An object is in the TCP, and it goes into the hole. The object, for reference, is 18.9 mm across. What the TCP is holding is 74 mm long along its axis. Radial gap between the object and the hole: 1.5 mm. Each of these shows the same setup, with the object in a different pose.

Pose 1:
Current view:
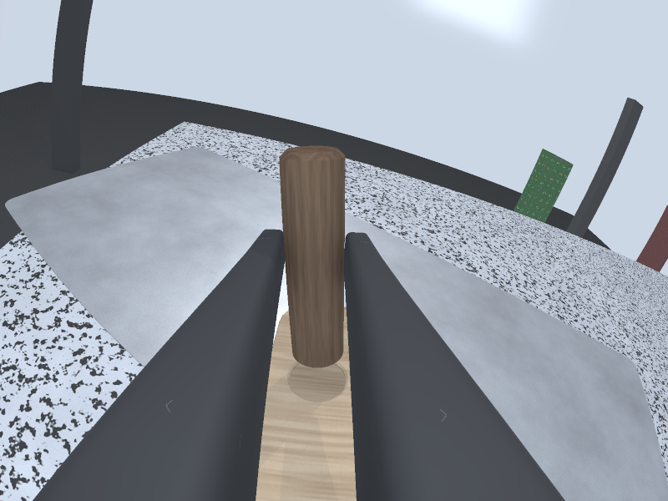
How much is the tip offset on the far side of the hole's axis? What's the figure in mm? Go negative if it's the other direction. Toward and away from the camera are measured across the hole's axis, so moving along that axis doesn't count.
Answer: 3.5
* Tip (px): (318, 354)
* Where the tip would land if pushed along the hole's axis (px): (317, 370)
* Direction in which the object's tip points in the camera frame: [0.00, 0.91, 0.41]

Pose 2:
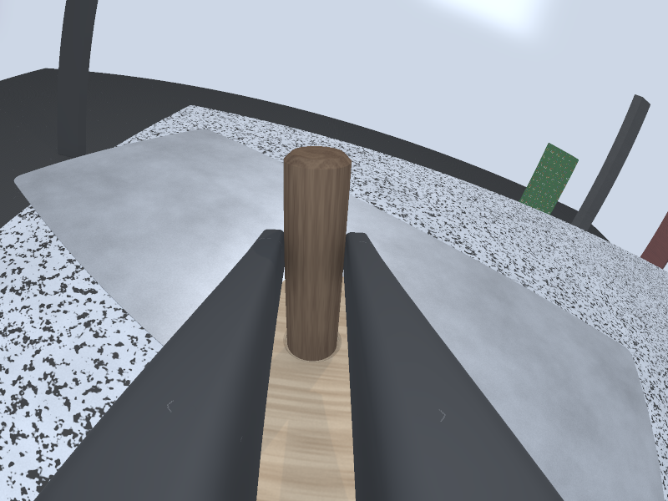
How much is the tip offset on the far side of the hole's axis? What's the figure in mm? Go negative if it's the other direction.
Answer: -4.9
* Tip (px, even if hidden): (312, 346)
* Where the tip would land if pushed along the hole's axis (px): (311, 348)
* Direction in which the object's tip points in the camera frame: [-0.05, 0.86, 0.51]

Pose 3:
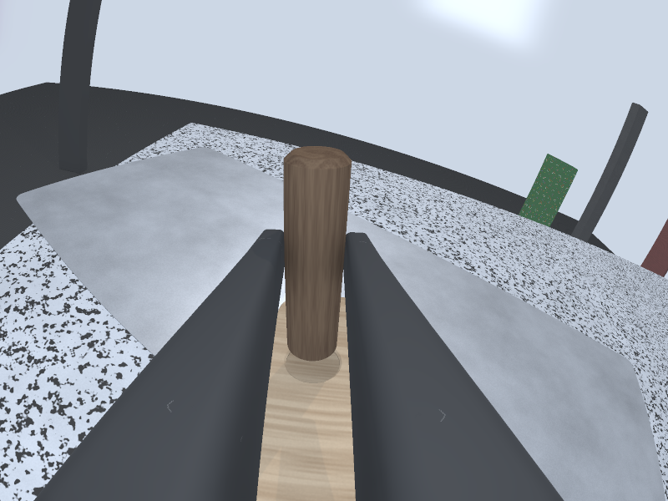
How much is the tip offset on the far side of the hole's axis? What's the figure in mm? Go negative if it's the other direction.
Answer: -1.0
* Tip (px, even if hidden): (312, 346)
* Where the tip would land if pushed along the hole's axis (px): (311, 362)
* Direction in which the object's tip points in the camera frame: [-0.05, 0.86, 0.51]

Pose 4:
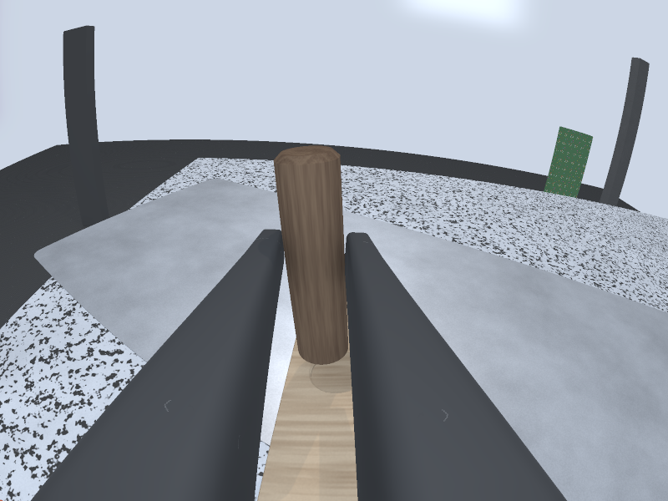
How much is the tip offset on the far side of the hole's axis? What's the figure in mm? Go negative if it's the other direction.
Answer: 4.8
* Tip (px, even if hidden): (323, 350)
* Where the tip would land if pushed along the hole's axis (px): (326, 363)
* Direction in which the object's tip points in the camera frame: [0.05, 0.89, 0.46]

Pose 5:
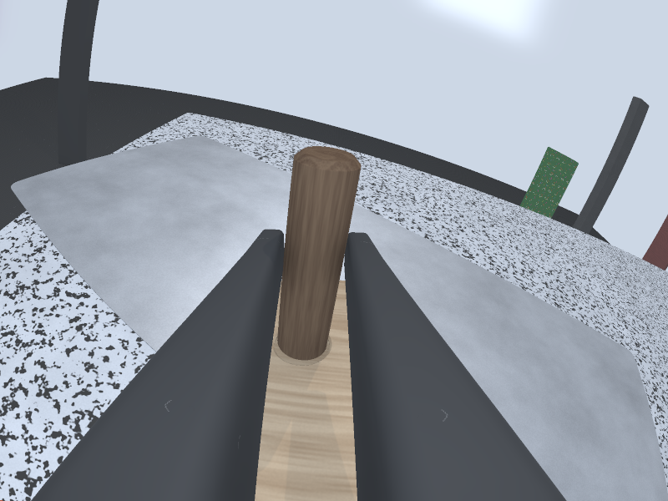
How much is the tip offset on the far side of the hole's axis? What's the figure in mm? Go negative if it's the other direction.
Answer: -2.2
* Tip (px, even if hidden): (301, 345)
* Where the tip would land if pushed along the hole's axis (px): (301, 347)
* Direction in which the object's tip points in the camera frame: [-0.15, 0.85, 0.51]
